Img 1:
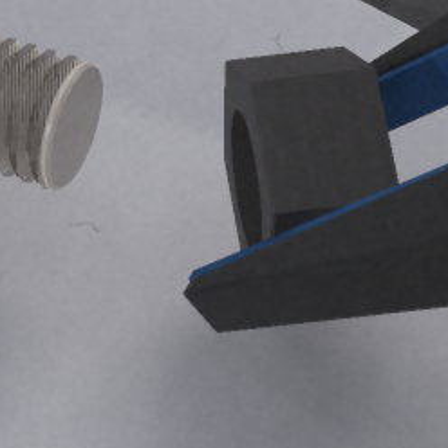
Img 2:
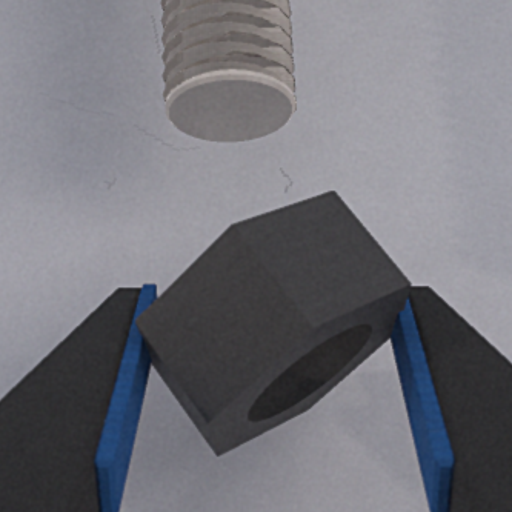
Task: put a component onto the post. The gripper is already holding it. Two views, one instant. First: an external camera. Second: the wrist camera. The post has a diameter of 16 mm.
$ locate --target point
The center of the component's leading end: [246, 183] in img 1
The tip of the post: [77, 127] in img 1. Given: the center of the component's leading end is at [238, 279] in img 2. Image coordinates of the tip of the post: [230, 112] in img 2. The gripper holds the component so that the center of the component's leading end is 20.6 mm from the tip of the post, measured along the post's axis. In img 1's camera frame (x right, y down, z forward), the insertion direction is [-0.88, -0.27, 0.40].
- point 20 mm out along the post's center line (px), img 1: [241, 176]
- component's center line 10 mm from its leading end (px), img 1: [335, 172]
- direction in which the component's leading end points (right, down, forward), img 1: [-0.99, 0.12, 0.01]
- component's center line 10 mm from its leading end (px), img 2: [291, 348]
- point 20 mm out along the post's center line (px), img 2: [237, 272]
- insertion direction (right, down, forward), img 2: [-0.04, -0.95, 0.31]
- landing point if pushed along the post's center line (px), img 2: [231, 116]
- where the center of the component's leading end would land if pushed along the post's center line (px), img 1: [77, 132]

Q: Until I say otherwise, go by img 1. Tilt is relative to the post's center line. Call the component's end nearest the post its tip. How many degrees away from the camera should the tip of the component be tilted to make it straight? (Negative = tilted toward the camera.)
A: 23°

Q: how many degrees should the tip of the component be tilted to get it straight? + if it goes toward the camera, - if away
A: -23°

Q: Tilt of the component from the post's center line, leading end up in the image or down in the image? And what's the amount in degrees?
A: down, 24 deg

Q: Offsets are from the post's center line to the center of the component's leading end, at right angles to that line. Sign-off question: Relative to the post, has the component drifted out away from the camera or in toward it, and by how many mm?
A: Out away from the camera, 1 mm

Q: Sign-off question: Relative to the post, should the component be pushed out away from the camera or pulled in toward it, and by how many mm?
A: In toward the camera, 1 mm

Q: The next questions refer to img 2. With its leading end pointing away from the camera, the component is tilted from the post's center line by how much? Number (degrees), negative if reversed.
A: 3

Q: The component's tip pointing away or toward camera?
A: away

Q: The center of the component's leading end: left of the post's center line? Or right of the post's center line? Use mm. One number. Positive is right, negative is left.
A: 0
